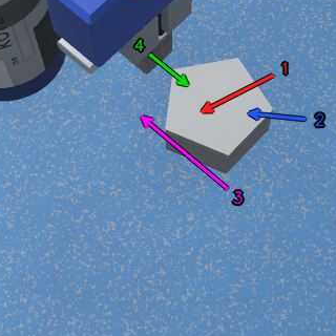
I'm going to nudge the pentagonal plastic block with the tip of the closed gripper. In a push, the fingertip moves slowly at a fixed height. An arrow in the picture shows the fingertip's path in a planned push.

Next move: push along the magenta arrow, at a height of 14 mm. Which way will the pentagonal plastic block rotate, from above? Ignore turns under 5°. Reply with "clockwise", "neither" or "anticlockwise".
clockwise
